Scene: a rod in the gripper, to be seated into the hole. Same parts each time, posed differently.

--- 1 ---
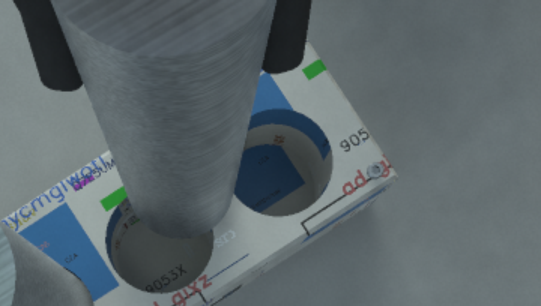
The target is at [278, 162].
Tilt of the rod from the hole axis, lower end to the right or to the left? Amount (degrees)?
0 degrees

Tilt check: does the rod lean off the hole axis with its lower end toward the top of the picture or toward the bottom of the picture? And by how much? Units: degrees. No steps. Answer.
0 degrees

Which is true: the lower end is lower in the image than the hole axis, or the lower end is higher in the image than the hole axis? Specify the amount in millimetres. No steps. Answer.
Lower, 7.5 mm

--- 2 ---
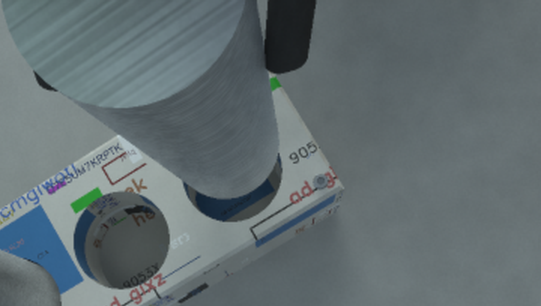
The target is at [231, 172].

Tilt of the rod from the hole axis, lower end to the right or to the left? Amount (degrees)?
Right, 1 degree

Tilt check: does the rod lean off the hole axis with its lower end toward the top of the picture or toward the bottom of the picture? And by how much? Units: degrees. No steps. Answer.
Up, 7 degrees

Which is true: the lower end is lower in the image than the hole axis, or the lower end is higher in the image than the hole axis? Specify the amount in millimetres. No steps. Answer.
Higher, 2.4 mm
